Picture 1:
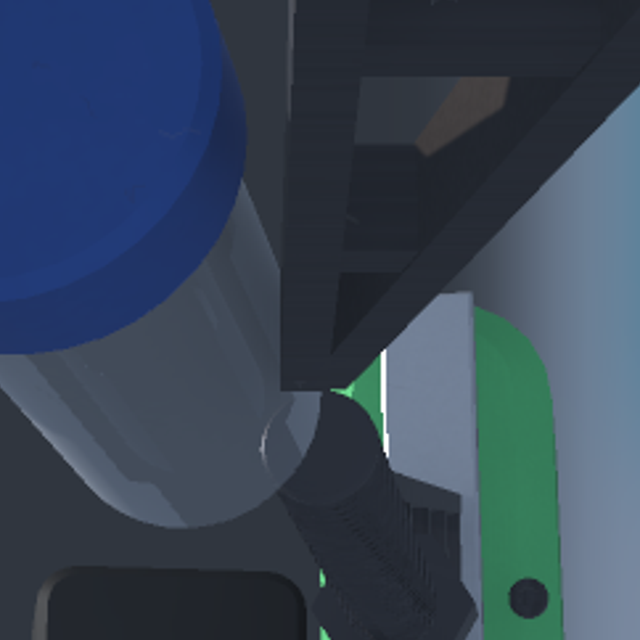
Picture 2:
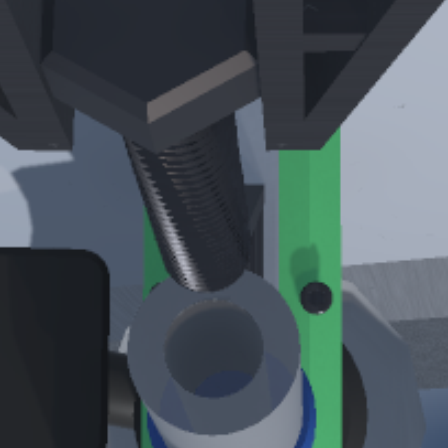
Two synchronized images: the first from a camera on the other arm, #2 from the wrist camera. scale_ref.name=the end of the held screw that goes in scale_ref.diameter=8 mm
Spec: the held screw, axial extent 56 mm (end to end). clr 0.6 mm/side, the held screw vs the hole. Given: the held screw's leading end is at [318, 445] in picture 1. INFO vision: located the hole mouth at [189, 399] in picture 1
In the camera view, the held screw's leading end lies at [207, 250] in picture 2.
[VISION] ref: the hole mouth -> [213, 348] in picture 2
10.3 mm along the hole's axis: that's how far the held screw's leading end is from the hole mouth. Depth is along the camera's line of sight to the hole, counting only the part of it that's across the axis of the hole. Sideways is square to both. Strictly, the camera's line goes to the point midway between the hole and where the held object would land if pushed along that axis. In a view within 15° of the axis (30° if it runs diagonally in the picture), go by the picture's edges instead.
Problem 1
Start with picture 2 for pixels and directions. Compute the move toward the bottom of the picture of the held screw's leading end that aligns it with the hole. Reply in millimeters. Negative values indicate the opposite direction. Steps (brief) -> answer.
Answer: Leading end at [207, 250], hole at [213, 348]
Gap along the axis ≈ 10.3 mm
Pushed straight in, it lands at [213, 279]
Its miss has a component of 69.3 px toward the top of the picture
Scale that way ≈ 10.59 px/mm
Offset = 69.3 / 10.59 = 6.5 mm
So: 6.5
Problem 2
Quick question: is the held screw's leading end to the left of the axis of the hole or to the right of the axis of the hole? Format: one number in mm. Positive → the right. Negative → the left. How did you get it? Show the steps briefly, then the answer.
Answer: Leading end at [207, 250], hole at [213, 348]
Gap along the axis ≈ 10.3 mm
Pushed straight in, it lands at [213, 279]
Its miss has a component of 1.0 px to the left
Scale that way ≈ 10.77 px/mm
Offset = 1.0 / 10.77 = 0.1 mm
So: -0.1
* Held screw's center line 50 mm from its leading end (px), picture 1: [393, 606]
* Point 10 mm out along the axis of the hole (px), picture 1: [218, 446]
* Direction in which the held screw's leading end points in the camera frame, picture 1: [-0.16, -0.27, -0.95]
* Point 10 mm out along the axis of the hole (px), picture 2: [207, 324]
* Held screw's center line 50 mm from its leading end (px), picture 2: [158, 35]
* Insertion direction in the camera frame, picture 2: [0.02, 0.29, 0.96]
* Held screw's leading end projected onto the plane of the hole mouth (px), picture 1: [296, 396]
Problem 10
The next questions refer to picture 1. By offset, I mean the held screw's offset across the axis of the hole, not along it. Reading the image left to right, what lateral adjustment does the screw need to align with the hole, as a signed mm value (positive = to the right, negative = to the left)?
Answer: -5.8 mm
